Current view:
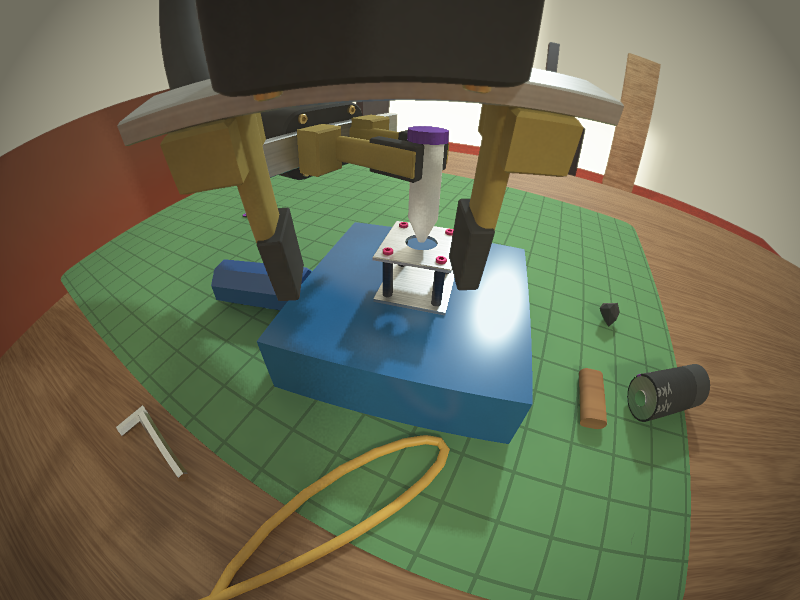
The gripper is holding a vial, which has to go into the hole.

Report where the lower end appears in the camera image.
[421, 240]
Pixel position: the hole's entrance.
[421, 242]
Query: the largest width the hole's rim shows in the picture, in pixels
33
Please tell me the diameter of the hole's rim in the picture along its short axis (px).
16
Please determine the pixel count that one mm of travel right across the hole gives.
2.1
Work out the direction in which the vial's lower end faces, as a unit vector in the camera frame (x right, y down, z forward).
[-0.03, 0.77, 0.63]
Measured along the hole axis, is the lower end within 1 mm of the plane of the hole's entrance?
yes
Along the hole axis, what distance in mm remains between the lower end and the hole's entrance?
0.2 mm
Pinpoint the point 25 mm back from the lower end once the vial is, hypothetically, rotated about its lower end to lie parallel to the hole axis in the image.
[424, 192]
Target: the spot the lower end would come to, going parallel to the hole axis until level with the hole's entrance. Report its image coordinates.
[421, 241]
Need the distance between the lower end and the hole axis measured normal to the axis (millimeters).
0.8
